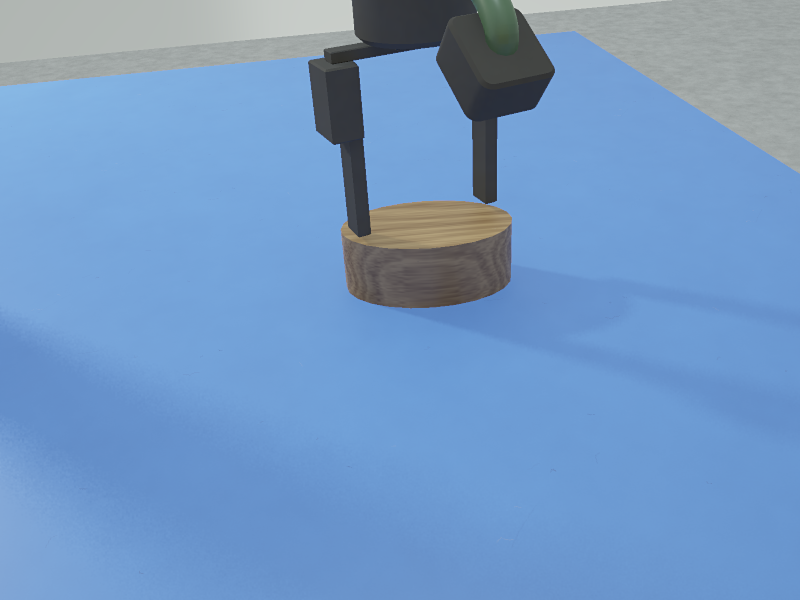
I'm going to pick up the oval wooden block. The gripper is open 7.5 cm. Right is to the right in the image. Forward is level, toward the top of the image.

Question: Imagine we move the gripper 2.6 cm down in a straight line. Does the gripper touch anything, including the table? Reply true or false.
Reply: true
